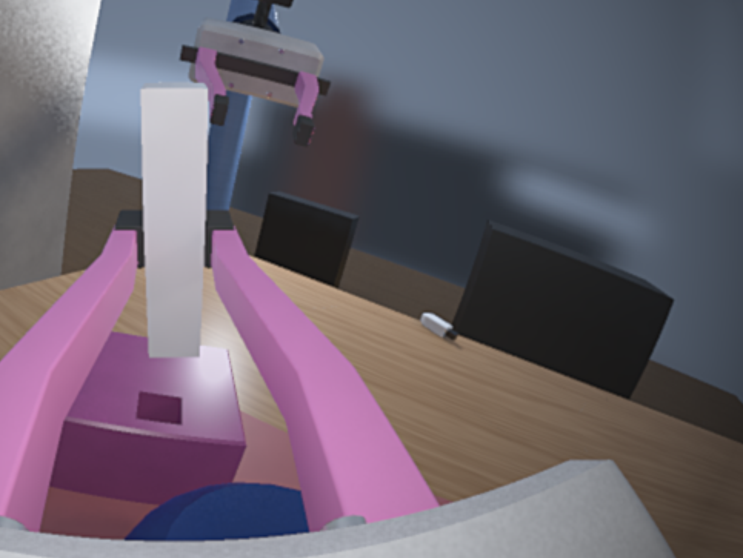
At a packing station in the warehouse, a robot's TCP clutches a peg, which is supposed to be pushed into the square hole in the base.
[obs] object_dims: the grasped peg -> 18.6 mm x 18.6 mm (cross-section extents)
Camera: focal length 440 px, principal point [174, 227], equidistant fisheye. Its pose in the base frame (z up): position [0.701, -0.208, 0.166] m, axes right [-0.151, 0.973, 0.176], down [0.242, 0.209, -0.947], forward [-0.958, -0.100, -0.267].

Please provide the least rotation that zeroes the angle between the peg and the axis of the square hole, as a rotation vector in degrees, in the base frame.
[-9, -10, 0]
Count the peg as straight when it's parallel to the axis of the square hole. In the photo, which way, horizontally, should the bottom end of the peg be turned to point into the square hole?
Left
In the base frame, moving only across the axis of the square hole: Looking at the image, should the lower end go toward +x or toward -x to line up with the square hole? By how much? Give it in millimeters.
-x, 1.5 mm
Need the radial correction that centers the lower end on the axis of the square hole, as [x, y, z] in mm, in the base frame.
[-1.5, -0.2, 0.0]
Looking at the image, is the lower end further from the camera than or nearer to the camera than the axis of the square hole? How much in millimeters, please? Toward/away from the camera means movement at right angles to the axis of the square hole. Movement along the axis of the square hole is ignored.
Nearer, 1.5 mm
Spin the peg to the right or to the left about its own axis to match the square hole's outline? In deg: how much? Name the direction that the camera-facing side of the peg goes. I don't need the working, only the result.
Left, 1°
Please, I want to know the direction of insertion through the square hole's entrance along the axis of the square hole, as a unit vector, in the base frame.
[0.00, 0.00, -1.00]
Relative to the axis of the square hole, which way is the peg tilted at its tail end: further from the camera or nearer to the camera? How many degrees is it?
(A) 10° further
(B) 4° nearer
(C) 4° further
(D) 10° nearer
D
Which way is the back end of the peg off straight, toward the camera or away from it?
Toward the camera, by 10°.
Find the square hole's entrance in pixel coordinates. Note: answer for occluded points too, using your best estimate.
[160, 407]
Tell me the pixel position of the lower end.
[174, 341]
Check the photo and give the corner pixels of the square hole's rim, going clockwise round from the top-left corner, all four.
[139, 390], [182, 397], [182, 425], [135, 418]
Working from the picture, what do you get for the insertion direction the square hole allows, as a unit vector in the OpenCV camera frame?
[-0.18, 0.95, 0.27]
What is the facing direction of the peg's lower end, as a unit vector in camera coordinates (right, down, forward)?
[0.00, 0.91, 0.41]
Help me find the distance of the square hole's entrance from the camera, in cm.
19.1 cm
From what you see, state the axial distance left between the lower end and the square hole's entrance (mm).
34.7 mm
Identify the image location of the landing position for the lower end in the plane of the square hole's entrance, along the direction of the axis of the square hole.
[159, 409]
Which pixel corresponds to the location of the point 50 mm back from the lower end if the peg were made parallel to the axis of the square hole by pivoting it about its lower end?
[199, 216]
